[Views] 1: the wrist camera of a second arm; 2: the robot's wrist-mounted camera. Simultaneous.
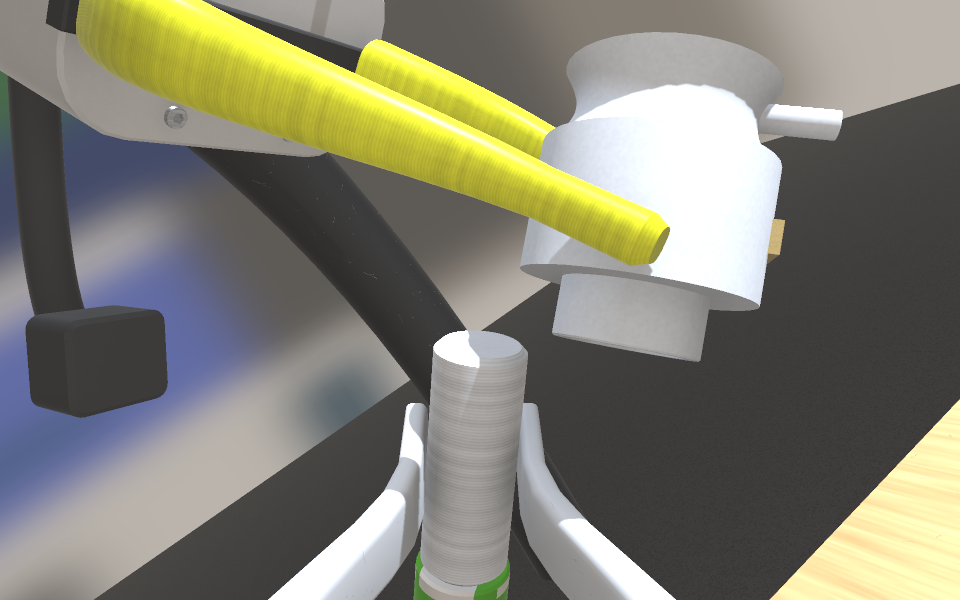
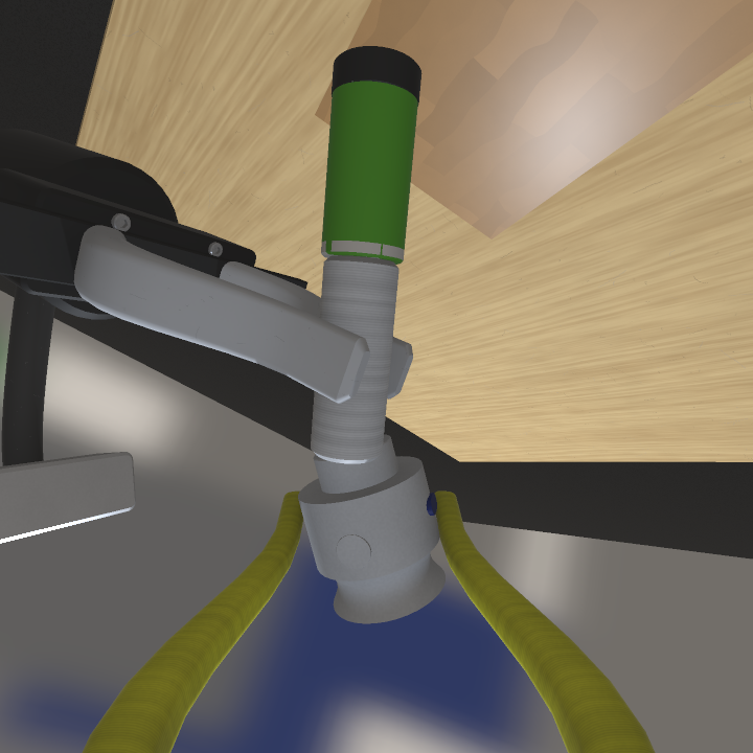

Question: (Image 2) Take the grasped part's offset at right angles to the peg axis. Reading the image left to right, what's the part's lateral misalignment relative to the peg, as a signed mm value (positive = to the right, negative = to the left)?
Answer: +1.4 mm
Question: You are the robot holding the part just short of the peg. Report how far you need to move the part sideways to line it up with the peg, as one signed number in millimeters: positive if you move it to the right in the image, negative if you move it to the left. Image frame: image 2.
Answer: -1.4 mm
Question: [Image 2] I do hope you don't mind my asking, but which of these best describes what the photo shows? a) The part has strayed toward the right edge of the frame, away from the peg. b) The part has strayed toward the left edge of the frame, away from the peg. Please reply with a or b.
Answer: a
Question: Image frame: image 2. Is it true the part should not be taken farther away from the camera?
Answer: Yes
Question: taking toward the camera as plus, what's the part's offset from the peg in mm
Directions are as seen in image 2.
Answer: -26.9 mm
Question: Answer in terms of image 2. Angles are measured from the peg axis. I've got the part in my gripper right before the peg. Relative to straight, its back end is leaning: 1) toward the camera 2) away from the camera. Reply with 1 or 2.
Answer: 1
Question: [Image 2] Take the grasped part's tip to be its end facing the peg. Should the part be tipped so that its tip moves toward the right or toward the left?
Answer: Its tip should move toward the right.
